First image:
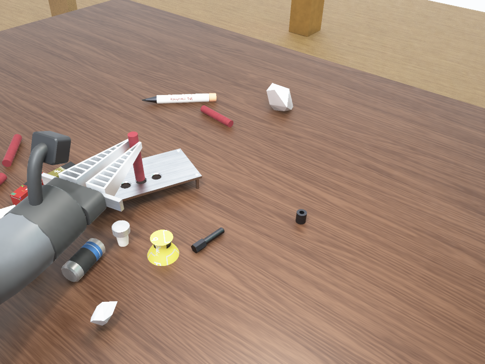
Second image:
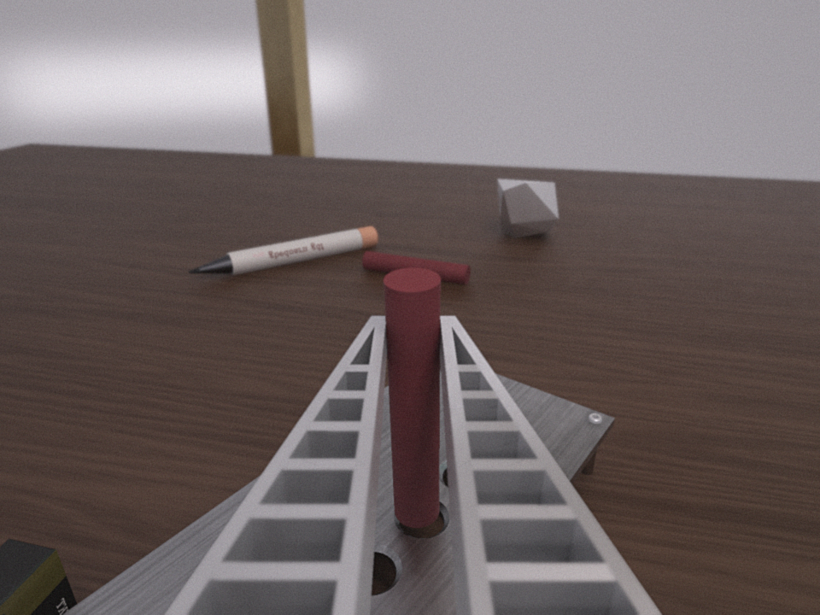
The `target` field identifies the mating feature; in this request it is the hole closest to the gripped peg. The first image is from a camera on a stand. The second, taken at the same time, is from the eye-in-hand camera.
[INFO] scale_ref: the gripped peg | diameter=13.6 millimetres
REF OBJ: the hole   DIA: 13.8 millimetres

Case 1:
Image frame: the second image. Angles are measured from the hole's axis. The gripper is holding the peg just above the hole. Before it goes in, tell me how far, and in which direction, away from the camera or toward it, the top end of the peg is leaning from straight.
2 degrees, toward the camera

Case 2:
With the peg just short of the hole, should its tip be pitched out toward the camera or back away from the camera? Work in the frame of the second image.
Out toward the camera

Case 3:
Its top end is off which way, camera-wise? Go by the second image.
Toward the camera.

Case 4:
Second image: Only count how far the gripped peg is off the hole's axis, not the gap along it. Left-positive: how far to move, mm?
-1.5 mm

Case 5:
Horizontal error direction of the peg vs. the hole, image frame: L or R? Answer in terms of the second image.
L

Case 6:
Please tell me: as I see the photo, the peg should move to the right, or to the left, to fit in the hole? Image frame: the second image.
To the right
